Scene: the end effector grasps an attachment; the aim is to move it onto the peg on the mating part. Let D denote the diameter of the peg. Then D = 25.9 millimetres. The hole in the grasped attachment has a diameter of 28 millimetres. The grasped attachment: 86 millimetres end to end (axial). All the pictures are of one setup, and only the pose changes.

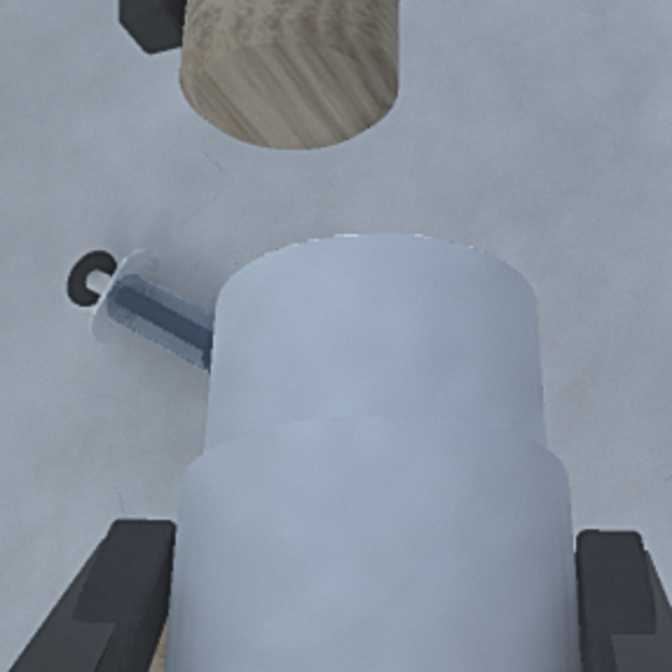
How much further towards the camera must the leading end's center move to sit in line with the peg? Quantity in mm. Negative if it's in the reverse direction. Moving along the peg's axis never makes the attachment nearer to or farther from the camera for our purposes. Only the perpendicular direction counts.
10.3

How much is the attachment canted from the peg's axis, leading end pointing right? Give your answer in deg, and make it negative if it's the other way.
0
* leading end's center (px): (378, 311)
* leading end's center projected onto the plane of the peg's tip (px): (379, 149)
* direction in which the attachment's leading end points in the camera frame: [-0.04, -0.82, 0.57]
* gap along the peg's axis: 22.4 mm

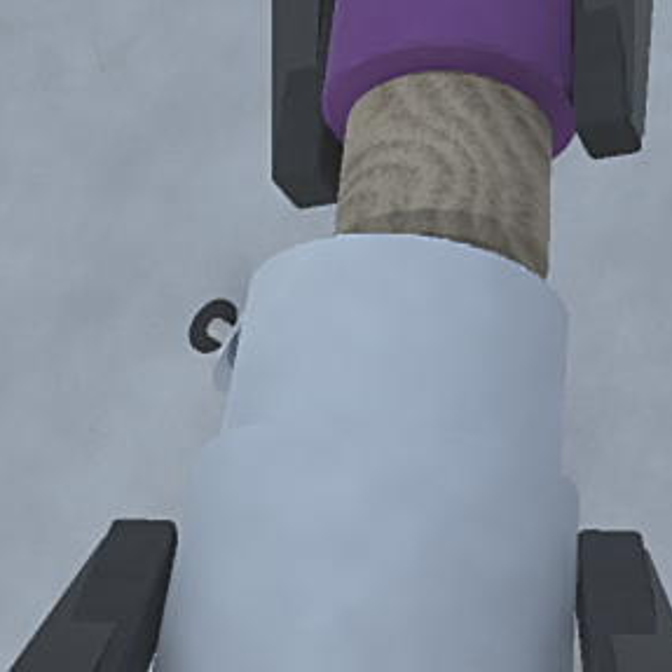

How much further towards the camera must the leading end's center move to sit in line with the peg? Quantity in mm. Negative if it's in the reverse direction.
-1.2

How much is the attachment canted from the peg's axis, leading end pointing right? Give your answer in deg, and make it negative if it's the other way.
2
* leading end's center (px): (409, 309)
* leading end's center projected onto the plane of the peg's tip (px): (412, 272)
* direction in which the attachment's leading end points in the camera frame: [0.08, -0.83, 0.56]
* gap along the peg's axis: 4.9 mm

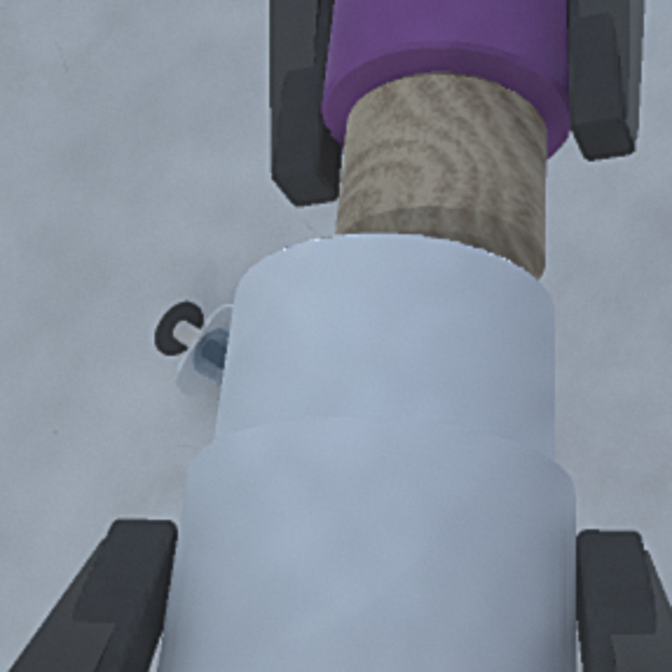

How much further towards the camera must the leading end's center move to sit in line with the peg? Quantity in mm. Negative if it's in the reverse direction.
-3.9

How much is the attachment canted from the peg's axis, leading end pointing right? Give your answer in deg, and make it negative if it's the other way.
0
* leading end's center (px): (396, 310)
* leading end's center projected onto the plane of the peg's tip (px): (400, 257)
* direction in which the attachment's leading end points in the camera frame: [0.03, -0.82, 0.57]
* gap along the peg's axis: 6.9 mm

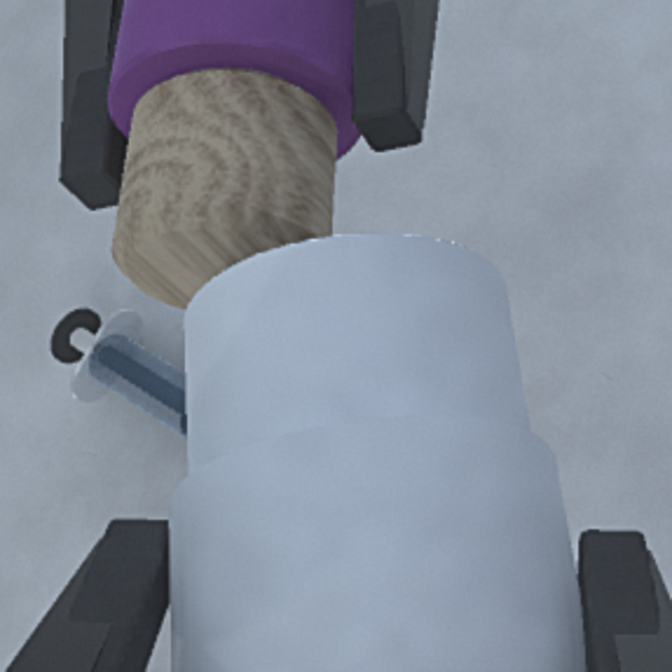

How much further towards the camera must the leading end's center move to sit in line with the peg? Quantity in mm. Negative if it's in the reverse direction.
-5.2

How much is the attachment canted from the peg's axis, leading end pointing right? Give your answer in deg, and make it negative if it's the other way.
-8
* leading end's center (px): (347, 310)
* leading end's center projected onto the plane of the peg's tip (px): (350, 261)
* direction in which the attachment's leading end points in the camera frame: [-0.14, -0.83, 0.54]
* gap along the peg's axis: 6.3 mm
